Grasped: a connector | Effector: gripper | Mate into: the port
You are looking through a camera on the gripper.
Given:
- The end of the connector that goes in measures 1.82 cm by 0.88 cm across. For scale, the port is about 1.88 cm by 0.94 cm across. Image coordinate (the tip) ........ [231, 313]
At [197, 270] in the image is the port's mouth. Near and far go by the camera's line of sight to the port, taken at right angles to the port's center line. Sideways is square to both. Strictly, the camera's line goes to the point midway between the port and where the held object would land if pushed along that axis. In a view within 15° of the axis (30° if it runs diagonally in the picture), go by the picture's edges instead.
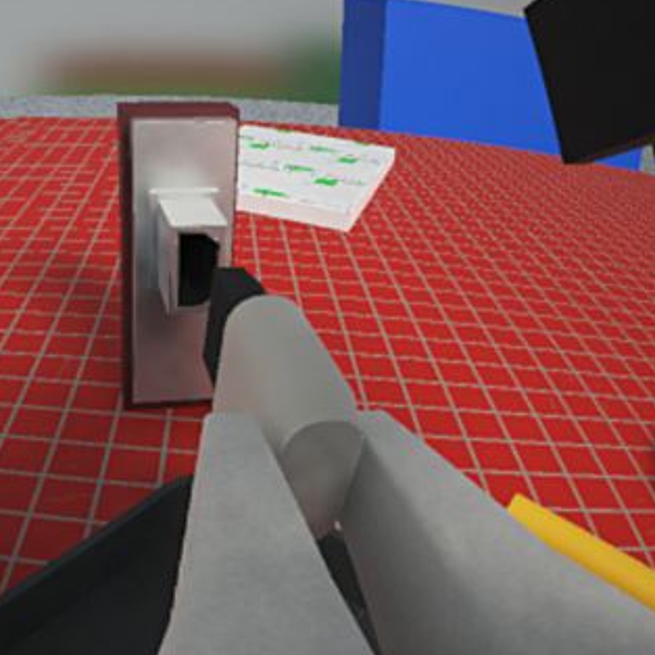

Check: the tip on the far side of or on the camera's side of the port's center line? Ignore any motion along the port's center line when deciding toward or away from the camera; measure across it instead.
Camera's side
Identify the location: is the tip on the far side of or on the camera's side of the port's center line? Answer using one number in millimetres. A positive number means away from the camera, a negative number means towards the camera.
-8.7
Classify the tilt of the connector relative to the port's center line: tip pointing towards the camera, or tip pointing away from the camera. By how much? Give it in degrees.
1° towards
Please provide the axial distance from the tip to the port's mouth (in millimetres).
39.2
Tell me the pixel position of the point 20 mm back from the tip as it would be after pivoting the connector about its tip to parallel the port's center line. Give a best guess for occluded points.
[260, 372]
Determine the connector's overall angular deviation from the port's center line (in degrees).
1
